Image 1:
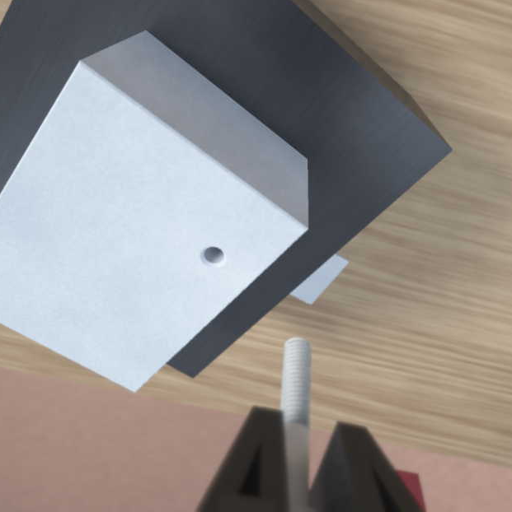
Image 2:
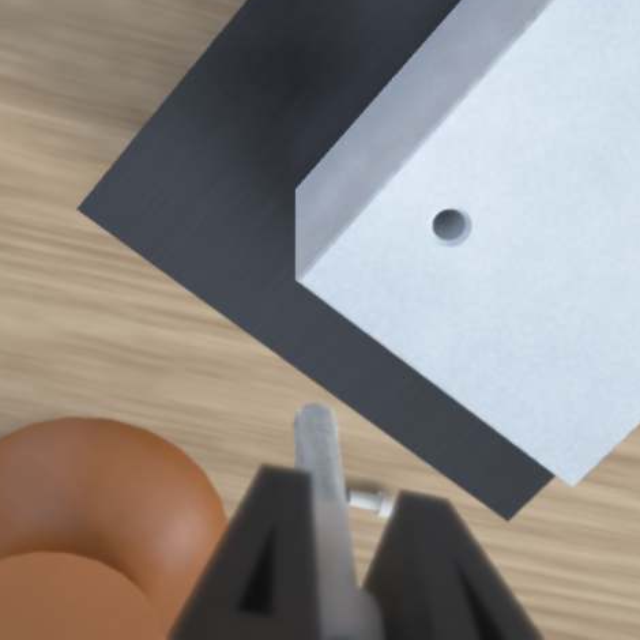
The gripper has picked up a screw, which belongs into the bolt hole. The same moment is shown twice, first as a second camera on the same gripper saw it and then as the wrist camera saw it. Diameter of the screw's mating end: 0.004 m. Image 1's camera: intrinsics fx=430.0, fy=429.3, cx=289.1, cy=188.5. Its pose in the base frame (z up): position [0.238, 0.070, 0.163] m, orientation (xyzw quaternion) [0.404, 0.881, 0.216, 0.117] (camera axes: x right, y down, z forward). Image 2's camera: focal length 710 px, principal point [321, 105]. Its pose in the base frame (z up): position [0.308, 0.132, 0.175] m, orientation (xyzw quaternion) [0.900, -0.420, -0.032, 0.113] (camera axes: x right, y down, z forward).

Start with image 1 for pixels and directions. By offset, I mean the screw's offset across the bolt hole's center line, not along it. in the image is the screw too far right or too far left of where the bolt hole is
too far right
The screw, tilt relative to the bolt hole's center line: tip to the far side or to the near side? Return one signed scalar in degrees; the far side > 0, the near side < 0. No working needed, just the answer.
-4
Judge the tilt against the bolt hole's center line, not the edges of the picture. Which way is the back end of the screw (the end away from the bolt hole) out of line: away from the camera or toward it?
Away from the camera
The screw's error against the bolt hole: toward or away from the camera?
Toward
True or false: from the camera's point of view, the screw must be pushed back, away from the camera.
True
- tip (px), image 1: [297, 345]
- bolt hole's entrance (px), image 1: [213, 257]
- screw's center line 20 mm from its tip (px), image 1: [291, 501]
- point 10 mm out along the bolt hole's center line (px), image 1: [203, 288]
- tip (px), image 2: [314, 421]
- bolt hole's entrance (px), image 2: [449, 226]
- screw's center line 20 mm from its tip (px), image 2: [330, 605]
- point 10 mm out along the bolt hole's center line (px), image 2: [468, 260]
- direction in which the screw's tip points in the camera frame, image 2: [-0.06, -0.16, 0.99]
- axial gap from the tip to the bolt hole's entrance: 29 mm
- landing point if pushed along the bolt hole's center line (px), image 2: [308, 274]
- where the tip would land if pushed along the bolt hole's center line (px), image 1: [299, 233]
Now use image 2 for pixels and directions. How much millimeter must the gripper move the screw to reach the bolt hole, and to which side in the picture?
20 mm to the right
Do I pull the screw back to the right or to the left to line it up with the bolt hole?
right
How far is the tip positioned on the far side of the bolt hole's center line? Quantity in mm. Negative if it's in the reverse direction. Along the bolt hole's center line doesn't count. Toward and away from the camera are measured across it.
2
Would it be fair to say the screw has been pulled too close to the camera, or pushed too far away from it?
pushed
